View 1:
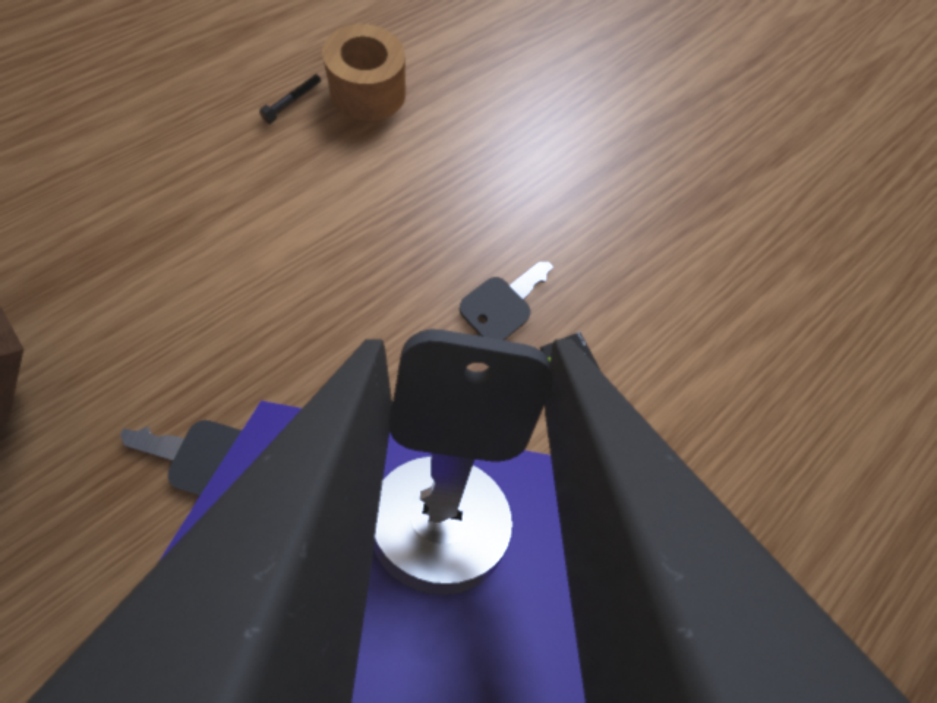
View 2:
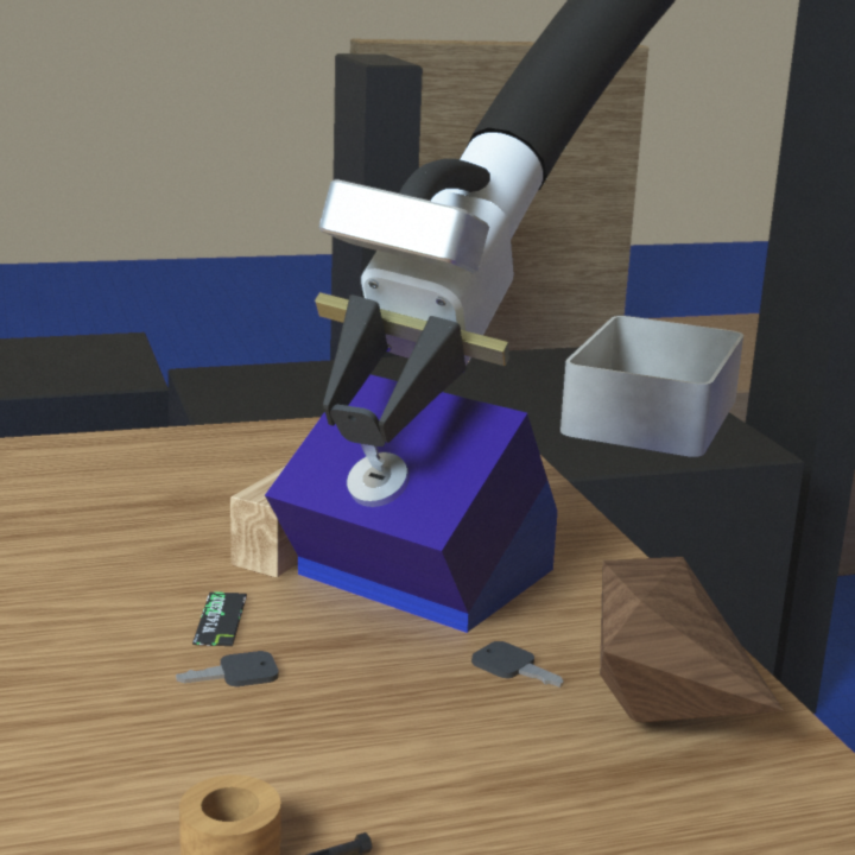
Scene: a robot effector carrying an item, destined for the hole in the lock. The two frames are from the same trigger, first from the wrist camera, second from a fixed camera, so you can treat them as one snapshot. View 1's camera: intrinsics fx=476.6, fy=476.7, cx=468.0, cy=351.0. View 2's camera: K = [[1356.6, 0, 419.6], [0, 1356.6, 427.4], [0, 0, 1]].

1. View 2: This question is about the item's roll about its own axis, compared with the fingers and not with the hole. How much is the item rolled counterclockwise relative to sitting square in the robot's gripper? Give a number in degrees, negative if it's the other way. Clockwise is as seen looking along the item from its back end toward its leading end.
0
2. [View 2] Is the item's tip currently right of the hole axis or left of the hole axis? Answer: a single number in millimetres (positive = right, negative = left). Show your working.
Leading end at [381, 469], hole at [376, 476]
Gap along the axis ≈ 2.0 mm
Pushed straight in, it lands at [382, 472]
Its miss has a component of 7.2 px right
Scale that way ≈ 2.16 px/mm
Offset = 7.2 / 2.16 = 3.3 mm
Answer: 3.3
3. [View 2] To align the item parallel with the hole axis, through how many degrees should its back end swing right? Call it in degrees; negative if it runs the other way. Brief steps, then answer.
Leading end at [381, 469]
30 mm back along its center line: [360, 428]
If it were straight, that would be at [362, 427]
The difference has a component of 2.8 px left
At about 2.24 px/mm, that's 2.8 / 2.24 = 1.2 mm
Its back end leans asin(1.2 / 30) = 2° that way, so its leading end points right
Answer: 2
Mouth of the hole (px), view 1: [442, 512]
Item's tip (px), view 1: [433, 518]
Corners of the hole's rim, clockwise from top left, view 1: [423, 503], [463, 510], [462, 521], [421, 514]
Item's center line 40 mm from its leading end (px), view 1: [479, 360]
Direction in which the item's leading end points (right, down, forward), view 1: [-0.21, 0.79, 0.58]
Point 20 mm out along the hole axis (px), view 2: [364, 448]
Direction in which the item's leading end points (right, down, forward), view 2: [0.30, 0.64, 0.70]
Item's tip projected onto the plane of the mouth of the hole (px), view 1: [432, 523]
